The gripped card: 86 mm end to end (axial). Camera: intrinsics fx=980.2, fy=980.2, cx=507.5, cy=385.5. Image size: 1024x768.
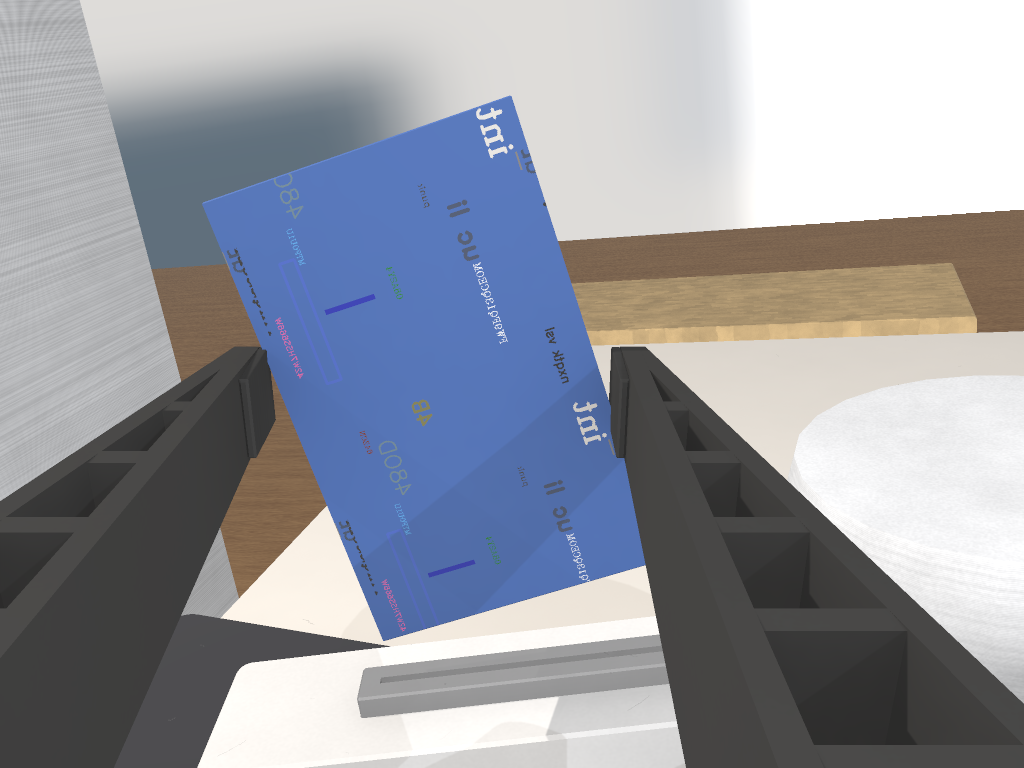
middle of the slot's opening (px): [523, 664]
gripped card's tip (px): [519, 601]
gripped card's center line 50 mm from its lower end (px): [428, 353]
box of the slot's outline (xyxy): [383, 645, 666, 683]
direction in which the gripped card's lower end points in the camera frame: [0.32, 0.91, 0.26]
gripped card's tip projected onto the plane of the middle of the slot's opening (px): [528, 658]

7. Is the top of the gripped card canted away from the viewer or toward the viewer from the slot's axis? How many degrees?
away, 5°

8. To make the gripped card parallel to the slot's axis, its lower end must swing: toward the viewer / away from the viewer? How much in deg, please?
away, 5°

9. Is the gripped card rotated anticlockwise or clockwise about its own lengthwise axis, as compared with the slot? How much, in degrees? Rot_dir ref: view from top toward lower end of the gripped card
0°

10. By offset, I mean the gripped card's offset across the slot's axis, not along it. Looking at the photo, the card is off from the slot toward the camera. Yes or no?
No

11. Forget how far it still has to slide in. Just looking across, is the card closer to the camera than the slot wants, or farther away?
farther away

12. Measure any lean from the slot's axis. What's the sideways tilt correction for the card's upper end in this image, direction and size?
Right, 10°

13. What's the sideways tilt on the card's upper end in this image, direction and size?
Left, 10°
